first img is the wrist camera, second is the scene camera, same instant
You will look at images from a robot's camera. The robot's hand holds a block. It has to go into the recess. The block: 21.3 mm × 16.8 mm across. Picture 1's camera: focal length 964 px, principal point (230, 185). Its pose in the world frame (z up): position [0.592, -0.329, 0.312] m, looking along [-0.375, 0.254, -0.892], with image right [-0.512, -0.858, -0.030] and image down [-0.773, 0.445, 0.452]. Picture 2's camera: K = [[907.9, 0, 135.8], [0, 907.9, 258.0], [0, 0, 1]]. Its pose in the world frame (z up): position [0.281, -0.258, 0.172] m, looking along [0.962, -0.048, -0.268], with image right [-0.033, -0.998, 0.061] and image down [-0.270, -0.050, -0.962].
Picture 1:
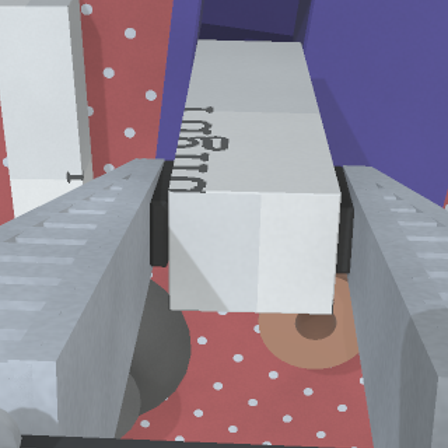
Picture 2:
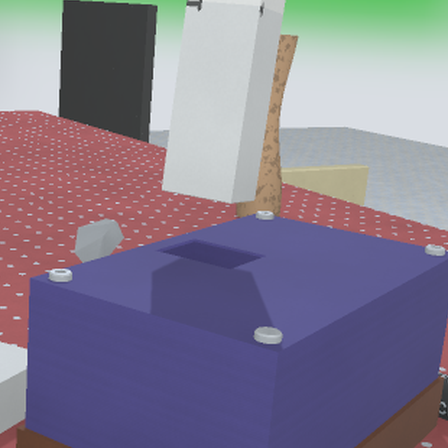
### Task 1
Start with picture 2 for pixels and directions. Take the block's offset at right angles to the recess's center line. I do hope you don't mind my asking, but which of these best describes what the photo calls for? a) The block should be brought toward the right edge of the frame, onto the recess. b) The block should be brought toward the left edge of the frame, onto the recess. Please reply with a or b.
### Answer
a
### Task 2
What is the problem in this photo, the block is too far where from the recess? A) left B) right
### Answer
A
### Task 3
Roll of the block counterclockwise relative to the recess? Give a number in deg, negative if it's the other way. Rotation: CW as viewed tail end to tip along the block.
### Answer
7
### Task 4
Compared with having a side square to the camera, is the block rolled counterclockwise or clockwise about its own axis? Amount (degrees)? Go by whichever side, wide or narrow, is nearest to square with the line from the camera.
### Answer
Clockwise, 24°
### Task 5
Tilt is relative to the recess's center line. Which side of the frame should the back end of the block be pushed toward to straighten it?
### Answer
Left
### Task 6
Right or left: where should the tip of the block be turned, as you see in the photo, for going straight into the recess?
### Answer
right
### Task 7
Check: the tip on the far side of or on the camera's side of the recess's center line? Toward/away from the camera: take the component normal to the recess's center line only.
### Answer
Camera's side
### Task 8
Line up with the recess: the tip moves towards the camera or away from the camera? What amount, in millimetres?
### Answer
Away, 4 mm
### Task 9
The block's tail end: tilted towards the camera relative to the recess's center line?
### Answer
No
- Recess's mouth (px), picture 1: (251, 33)
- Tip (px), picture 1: (248, 80)
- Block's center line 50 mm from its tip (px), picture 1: (250, 158)
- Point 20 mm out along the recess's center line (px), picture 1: (250, 64)
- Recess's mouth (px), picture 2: (211, 253)
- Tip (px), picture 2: (208, 195)
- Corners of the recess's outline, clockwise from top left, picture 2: (158, 250), (194, 239), (263, 255), (229, 268)
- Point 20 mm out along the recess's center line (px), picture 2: (216, 185)
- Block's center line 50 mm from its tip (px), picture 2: (234, 14)
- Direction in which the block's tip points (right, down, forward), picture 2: [-0.13, 0.97, 0.19]
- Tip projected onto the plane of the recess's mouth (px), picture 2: (203, 255)
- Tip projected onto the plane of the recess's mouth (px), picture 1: (249, 52)
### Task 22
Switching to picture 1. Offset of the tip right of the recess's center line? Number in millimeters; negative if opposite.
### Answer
0
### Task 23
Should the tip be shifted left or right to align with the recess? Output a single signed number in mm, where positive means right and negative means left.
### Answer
0
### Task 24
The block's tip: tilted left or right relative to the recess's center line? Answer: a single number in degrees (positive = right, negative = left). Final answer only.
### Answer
-1
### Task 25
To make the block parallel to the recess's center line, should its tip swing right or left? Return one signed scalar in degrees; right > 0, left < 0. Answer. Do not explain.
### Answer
1
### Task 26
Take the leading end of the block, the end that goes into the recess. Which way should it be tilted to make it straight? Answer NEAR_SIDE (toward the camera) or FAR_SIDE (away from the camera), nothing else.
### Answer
NEAR_SIDE
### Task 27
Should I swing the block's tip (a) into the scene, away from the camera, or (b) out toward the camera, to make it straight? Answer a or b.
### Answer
b
